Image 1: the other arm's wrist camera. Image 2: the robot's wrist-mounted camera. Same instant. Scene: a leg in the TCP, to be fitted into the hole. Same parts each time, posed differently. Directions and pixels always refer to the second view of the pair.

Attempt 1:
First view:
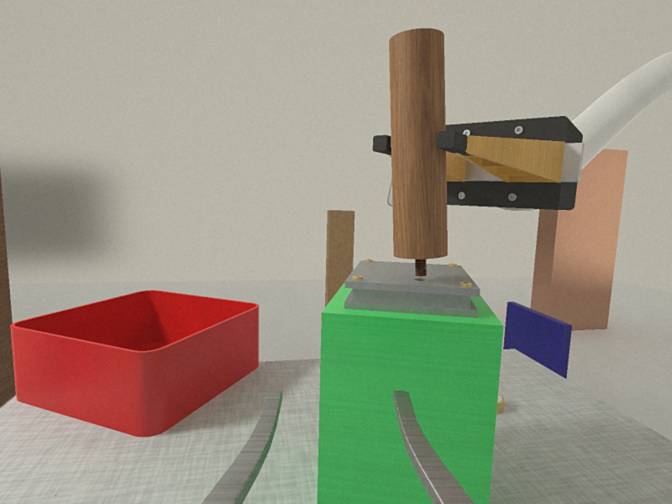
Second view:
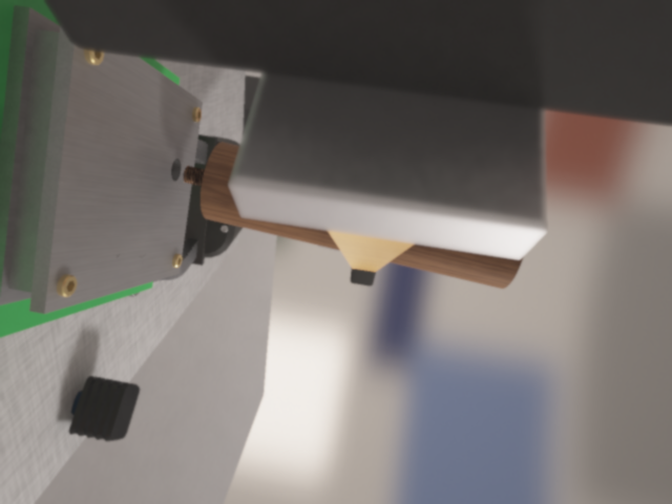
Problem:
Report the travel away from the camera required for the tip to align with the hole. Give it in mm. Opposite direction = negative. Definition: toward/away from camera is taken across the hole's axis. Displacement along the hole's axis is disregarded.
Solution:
-2
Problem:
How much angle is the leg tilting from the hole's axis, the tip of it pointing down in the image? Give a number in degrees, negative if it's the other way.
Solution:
-4

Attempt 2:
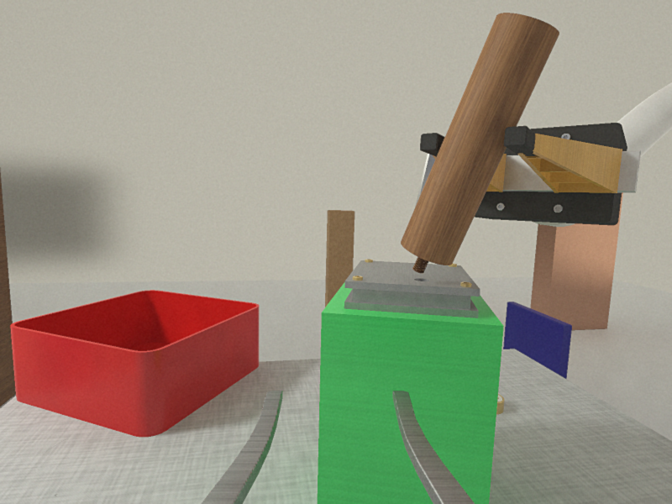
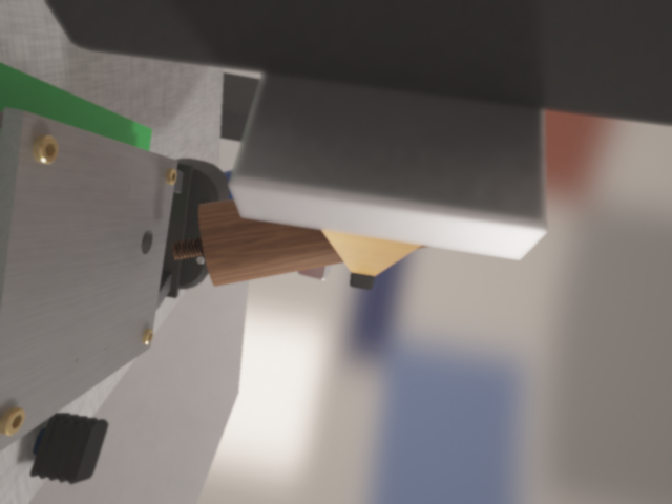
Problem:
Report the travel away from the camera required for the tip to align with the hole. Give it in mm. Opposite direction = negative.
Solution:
-8
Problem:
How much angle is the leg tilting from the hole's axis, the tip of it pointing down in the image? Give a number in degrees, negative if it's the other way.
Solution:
20

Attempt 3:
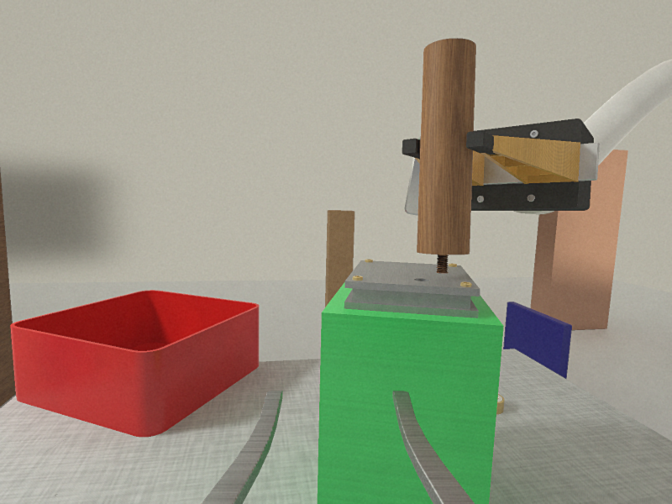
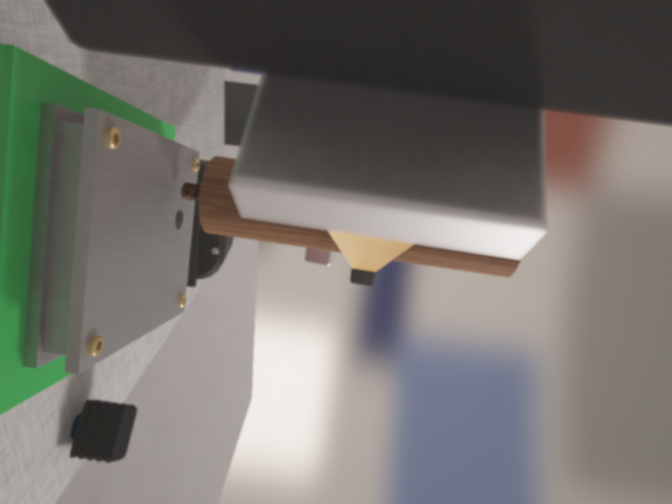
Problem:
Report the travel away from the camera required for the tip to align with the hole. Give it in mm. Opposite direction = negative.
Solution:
6
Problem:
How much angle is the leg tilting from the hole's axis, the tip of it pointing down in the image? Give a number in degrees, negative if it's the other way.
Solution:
-1

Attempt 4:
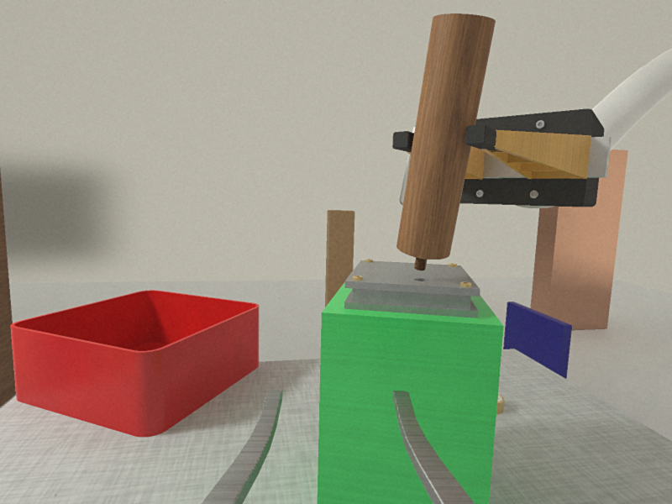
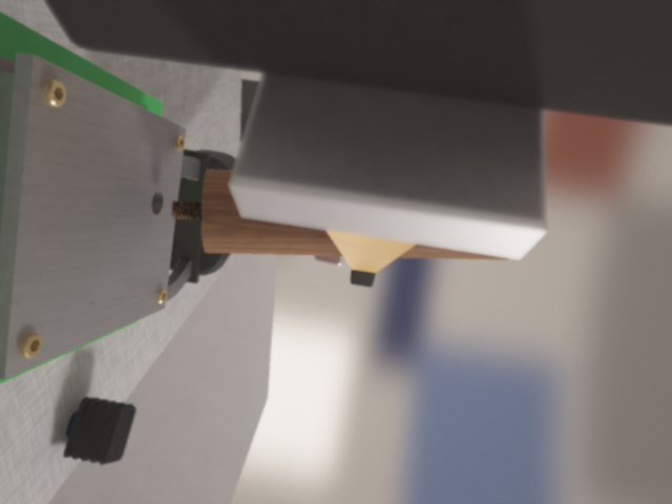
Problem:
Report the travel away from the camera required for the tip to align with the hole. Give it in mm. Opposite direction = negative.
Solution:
1
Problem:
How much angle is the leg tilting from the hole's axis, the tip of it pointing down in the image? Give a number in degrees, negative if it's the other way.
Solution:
6
